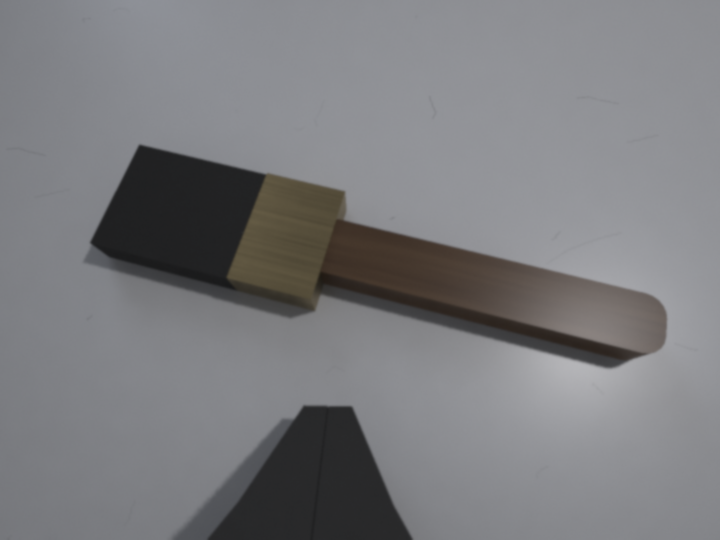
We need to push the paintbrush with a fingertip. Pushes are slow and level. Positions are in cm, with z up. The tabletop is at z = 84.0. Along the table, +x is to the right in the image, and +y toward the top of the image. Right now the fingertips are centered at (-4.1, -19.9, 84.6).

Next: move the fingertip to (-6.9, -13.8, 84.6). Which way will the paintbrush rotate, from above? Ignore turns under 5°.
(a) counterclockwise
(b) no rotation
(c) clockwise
c

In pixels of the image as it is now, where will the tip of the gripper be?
(246, 227)

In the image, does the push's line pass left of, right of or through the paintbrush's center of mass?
Left of it
